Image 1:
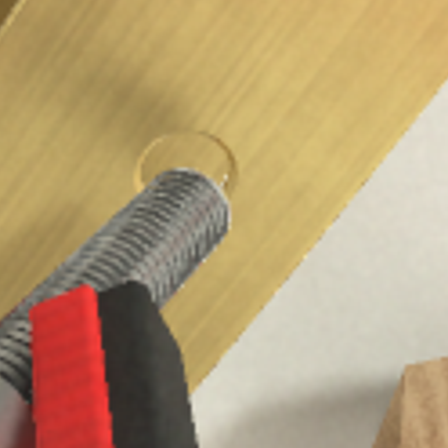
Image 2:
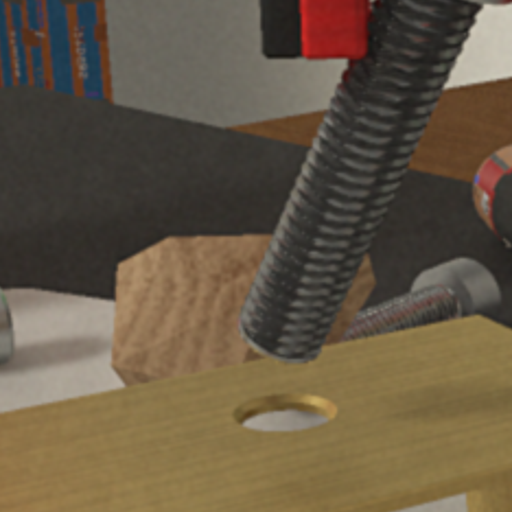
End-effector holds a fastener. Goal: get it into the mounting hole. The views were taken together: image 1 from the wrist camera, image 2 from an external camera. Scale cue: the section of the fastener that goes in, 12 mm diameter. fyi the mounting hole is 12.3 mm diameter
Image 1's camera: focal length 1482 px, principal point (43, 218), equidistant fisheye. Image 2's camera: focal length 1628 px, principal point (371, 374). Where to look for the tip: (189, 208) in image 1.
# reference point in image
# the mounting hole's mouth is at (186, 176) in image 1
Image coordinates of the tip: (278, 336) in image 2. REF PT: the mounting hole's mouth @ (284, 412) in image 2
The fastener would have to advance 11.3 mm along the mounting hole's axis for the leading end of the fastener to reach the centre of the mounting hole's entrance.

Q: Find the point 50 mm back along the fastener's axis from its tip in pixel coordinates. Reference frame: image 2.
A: (426, 7)

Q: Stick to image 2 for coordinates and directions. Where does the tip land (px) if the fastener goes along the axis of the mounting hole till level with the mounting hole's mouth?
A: (282, 417)

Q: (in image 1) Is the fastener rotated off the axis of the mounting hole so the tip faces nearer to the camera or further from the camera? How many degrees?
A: further, 11°

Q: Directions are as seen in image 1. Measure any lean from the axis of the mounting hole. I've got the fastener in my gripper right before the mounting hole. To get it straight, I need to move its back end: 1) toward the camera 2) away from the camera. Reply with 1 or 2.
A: 2

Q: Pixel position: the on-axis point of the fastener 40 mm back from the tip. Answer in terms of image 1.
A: (41, 357)

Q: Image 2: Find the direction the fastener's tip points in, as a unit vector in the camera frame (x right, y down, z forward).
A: [-0.37, 0.73, 0.57]

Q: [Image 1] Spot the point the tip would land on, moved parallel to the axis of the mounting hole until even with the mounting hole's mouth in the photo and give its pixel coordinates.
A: (181, 164)

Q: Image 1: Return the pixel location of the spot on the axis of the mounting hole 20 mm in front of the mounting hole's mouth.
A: (202, 257)

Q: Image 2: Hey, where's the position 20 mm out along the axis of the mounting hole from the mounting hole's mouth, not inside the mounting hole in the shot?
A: (277, 268)

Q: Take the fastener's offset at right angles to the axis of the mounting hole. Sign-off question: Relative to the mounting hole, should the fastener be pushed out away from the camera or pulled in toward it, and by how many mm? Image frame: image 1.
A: Out away from the camera, 1.9 mm

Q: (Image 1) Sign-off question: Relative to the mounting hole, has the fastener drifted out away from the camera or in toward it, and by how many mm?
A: In toward the camera, 1.9 mm

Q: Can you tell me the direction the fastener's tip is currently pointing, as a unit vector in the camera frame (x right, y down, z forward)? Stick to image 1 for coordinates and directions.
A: [0.47, -0.40, 0.79]

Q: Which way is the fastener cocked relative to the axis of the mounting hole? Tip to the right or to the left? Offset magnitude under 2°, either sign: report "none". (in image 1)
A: right

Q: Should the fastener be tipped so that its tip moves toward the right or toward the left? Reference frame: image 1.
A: Its tip should move toward the left.

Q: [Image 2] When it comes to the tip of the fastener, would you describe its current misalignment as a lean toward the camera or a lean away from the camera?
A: Away

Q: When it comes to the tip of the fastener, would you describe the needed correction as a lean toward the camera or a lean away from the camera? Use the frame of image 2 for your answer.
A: Toward

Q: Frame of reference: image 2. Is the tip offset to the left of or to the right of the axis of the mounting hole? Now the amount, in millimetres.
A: left, 0.4 mm
